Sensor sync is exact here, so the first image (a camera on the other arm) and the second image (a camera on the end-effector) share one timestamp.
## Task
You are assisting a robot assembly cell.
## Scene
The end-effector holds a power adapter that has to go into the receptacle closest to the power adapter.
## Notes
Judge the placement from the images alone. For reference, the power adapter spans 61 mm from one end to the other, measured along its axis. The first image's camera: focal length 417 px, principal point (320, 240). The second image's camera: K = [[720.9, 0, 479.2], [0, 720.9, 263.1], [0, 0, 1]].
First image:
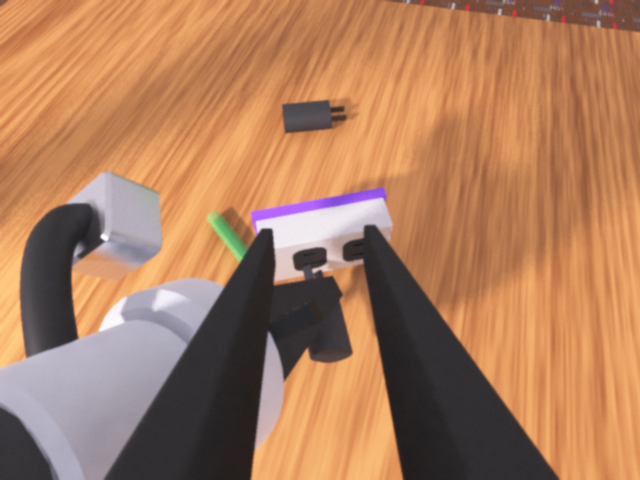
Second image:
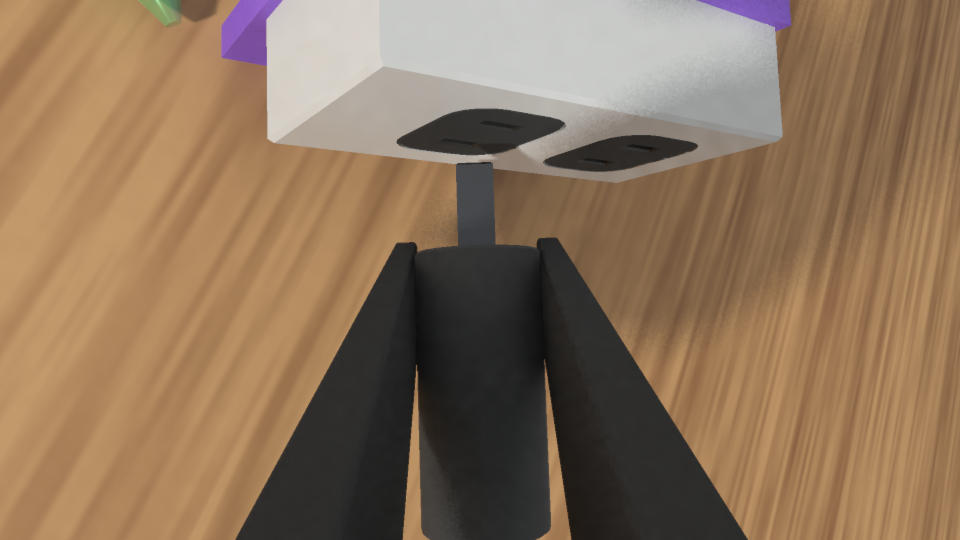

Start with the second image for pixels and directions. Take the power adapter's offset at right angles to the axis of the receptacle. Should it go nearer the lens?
Yes
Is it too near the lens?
No
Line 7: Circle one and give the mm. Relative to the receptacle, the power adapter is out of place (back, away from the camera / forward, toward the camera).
Back, away from the camera, 1.6 mm
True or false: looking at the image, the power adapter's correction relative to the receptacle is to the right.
True
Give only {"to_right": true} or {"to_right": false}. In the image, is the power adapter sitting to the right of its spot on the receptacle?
{"to_right": false}
